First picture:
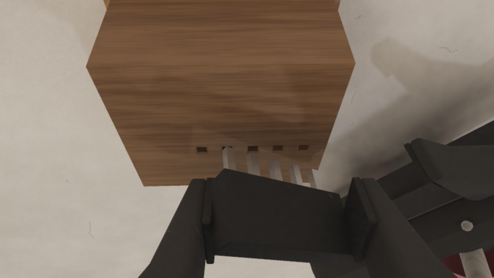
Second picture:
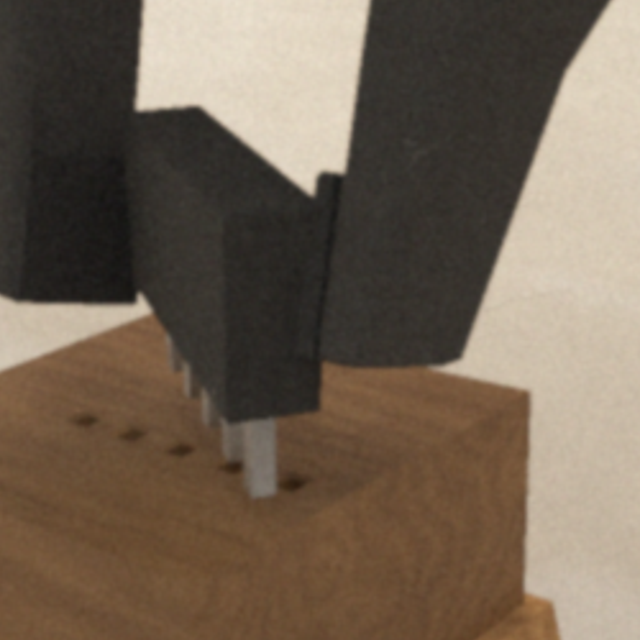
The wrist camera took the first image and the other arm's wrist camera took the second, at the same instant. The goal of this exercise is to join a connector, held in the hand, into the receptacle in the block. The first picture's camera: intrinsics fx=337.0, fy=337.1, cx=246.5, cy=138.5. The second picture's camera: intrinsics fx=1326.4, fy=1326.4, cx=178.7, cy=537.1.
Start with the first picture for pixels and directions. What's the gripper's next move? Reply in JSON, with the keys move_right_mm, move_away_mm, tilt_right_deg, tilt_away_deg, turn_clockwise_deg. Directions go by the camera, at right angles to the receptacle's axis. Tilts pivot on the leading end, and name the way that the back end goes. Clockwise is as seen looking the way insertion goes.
{"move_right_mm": -6.0, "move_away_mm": -0.7, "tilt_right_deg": -4, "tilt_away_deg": 0, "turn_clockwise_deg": -31}
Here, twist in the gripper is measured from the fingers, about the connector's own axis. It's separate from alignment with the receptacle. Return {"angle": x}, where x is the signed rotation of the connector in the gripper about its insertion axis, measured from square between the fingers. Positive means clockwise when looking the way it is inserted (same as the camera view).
{"angle": 31.3}
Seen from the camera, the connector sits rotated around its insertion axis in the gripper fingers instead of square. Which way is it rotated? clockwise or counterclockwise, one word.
clockwise
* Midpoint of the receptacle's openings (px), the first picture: (252, 149)
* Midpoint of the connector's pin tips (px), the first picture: (273, 161)
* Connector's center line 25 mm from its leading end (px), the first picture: (288, 240)
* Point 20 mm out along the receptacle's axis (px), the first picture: (256, 208)
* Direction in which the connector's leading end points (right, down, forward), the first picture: [-0.11, -0.80, 0.59]
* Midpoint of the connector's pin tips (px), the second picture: (216, 423)
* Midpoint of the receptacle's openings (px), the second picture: (181, 447)
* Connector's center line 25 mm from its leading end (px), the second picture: (211, 191)
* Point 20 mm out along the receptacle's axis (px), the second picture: (164, 272)
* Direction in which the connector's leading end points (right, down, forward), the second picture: [0.03, 0.86, 0.50]
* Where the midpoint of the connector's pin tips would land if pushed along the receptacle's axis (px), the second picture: (219, 460)
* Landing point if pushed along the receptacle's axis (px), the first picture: (272, 149)
